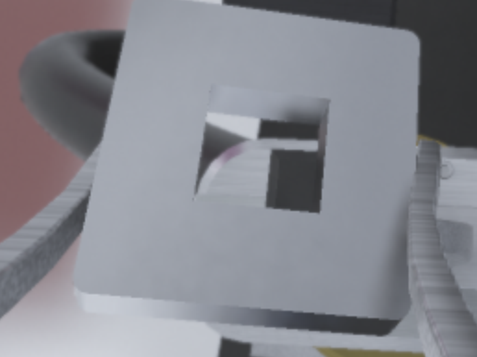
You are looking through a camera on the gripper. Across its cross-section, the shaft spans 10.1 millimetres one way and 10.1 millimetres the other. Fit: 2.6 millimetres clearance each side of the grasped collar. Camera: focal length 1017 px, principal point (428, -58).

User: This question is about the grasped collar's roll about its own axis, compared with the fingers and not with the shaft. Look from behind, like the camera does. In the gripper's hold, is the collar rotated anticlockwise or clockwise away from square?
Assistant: It's rotated anticlockwise by 2 degrees.

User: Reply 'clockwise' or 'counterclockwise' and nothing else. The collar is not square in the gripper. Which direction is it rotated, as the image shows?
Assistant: counterclockwise

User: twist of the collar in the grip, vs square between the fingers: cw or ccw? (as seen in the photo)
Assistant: ccw

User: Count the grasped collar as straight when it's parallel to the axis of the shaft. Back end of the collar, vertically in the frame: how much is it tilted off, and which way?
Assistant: 14°, up

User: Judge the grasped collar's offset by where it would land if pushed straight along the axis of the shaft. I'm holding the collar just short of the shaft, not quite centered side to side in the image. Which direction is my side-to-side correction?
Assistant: Rightward.

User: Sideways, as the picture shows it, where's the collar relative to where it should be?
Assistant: Too far left

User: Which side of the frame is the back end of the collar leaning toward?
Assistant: Right

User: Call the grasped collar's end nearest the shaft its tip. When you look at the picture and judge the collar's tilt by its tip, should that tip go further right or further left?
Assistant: The tip should go further right.

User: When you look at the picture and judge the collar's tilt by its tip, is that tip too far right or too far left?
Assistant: The tip is too far left.
